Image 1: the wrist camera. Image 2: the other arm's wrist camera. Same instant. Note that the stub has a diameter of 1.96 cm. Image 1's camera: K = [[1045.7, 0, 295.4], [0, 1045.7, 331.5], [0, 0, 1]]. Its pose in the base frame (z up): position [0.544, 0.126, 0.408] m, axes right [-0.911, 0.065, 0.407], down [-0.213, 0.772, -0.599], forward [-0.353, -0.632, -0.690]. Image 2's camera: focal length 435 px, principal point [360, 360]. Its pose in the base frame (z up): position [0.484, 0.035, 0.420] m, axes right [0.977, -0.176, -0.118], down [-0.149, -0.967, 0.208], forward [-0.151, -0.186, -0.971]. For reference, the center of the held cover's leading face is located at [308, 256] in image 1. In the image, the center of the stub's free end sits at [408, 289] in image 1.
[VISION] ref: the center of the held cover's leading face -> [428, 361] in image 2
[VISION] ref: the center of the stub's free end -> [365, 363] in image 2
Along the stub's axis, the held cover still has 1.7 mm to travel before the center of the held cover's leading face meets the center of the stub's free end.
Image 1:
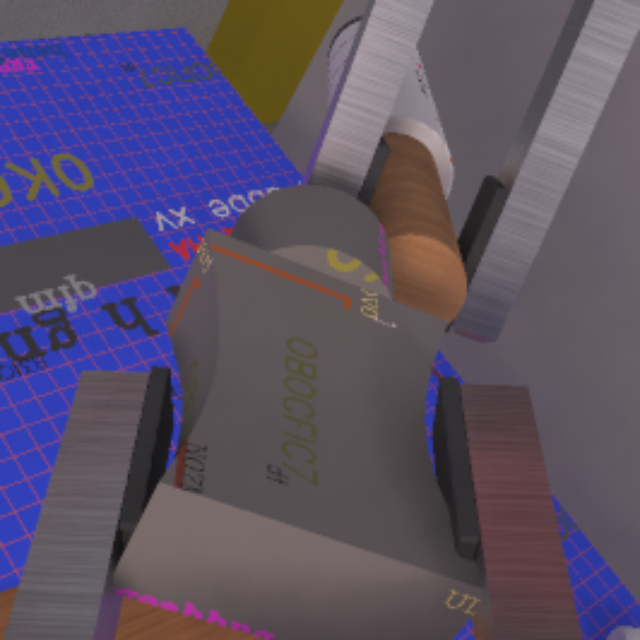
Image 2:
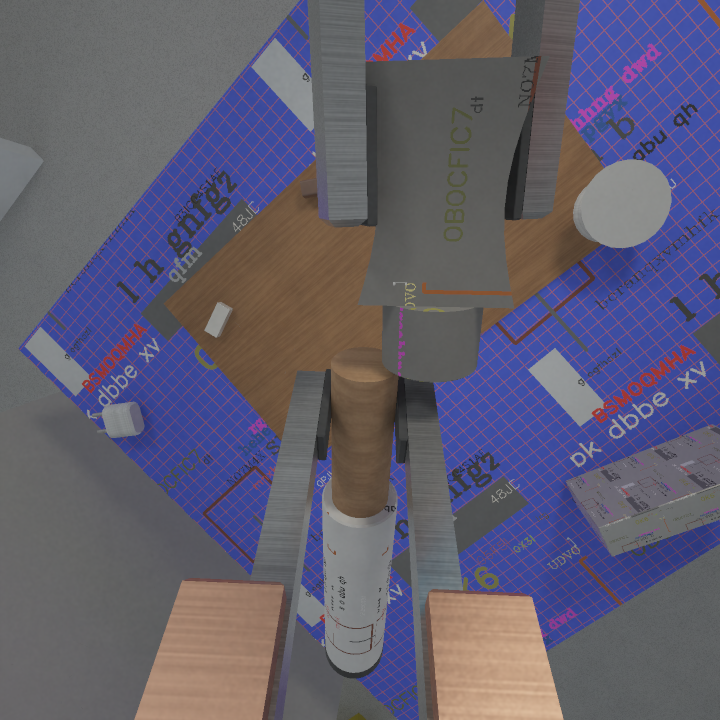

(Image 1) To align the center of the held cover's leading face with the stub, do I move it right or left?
right
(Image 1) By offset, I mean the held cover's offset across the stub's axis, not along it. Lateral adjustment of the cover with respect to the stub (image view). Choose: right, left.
Right
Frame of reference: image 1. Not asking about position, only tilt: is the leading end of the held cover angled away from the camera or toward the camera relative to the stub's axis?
toward
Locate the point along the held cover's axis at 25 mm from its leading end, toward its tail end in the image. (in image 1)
[305, 347]
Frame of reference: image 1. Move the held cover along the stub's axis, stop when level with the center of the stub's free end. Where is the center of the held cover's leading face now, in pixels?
[308, 252]
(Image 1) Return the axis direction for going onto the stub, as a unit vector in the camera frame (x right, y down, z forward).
[0.03, -0.48, 0.88]
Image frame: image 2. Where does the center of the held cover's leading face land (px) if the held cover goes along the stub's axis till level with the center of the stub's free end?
[428, 366]
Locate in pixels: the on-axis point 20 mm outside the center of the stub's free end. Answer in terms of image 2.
[367, 297]
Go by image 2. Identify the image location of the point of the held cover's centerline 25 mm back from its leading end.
[434, 273]
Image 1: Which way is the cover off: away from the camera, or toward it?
toward
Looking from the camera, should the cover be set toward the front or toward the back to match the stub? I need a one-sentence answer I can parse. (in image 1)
It should be set toward the back.
